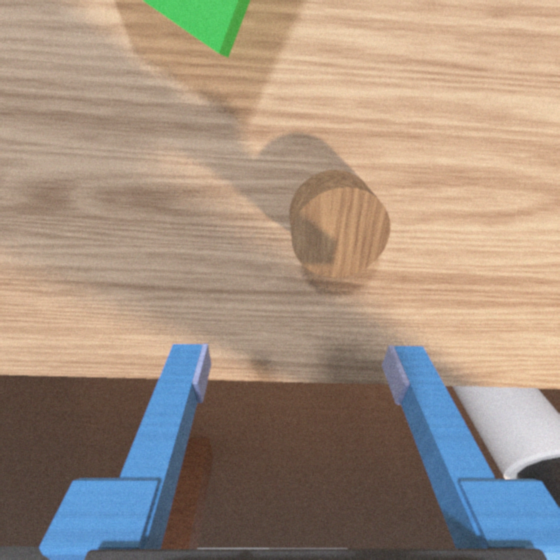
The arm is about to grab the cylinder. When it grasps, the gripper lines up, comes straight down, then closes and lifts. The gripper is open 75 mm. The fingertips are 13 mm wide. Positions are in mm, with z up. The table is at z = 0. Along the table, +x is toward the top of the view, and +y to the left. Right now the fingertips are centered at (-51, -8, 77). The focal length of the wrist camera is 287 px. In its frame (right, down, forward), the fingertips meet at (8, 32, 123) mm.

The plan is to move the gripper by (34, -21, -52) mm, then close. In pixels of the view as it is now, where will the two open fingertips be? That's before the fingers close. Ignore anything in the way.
(262, 227) and (408, 230)

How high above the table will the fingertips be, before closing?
25 mm

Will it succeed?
Yes.

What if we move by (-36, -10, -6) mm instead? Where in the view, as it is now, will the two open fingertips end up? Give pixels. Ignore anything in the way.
(241, 391) and (385, 392)

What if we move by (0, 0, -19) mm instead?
(217, 322) and (372, 324)

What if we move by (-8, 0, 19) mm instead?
(203, 406) and (395, 408)
